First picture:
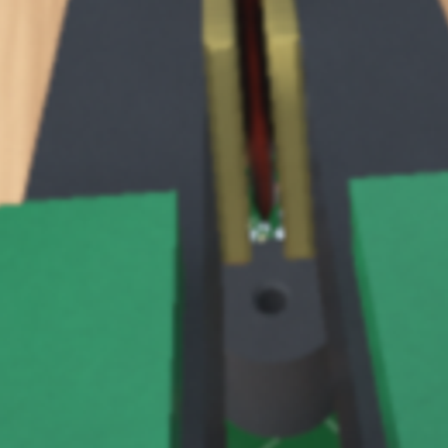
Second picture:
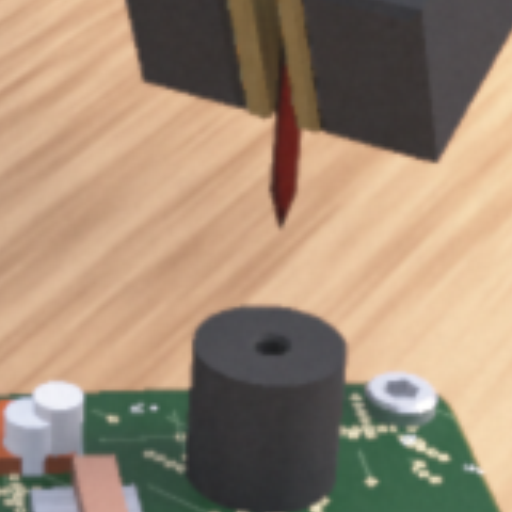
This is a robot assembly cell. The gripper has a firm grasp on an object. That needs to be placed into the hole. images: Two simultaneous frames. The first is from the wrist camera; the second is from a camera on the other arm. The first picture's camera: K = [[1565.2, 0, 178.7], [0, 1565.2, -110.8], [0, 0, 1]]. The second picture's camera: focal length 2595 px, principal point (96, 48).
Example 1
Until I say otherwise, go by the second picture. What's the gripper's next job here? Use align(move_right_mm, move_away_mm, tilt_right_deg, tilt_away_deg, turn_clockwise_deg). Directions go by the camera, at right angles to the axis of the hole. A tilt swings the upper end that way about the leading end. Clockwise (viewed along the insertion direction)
align(-0.1, -0.1, 0, 0, 0)
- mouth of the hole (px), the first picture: (271, 298)
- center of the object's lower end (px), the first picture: (265, 223)
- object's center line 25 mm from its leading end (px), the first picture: (251, 30)
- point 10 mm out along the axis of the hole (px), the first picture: (266, 234)
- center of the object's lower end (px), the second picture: (280, 228)
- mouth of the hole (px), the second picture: (270, 344)
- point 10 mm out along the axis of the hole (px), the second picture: (278, 245)
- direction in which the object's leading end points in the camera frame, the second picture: [-0.04, 0.91, 0.42]
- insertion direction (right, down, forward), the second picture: [-0.04, 0.91, 0.42]
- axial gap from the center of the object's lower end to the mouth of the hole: 11.6 mm
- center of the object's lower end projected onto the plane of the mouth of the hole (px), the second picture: (271, 344)
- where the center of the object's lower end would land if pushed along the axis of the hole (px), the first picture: (271, 299)
